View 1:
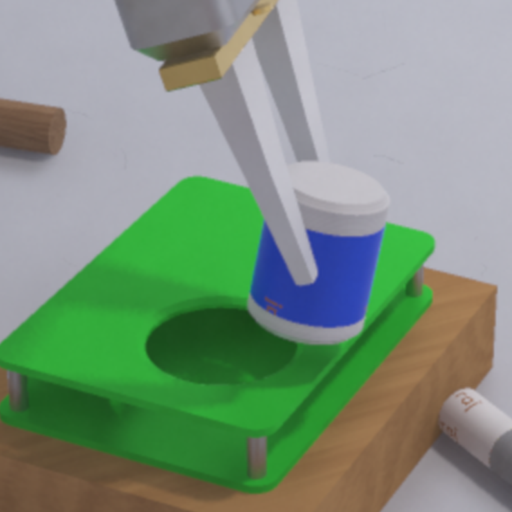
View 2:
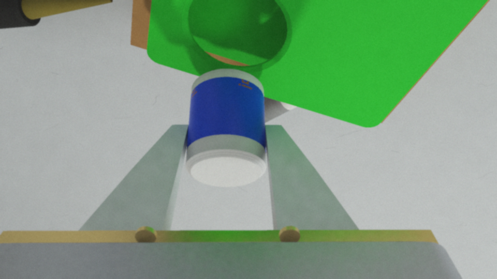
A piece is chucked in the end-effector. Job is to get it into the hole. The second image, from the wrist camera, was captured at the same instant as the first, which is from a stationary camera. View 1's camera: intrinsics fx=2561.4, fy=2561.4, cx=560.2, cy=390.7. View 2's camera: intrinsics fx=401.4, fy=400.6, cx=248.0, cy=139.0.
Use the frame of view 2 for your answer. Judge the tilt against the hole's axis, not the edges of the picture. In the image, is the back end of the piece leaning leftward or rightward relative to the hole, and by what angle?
Rightward, 10°

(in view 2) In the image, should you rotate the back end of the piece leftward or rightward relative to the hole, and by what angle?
Leftward, 10°

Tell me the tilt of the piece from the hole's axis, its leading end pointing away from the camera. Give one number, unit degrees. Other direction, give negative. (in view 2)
-7

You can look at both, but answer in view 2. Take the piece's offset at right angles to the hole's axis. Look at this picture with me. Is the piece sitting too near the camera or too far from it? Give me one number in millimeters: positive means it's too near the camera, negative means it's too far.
-22 mm

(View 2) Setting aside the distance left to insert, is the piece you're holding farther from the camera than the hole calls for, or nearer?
Farther
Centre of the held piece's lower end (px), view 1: x=303, y=321
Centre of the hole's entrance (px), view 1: x=221, y=339
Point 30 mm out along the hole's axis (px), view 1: x=219, y=239
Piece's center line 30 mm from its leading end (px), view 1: x=326, y=214
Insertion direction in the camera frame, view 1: [-0.06, 0.83, 0.55]
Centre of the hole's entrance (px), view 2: x=236, y=30
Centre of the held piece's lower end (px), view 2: x=227, y=88
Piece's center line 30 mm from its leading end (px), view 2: x=226, y=152
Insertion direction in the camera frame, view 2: [0.14, -0.77, 0.62]
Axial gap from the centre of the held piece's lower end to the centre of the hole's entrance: 10 mm
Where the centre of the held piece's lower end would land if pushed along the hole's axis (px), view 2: x=231, y=72
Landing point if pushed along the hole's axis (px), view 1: x=303, y=353
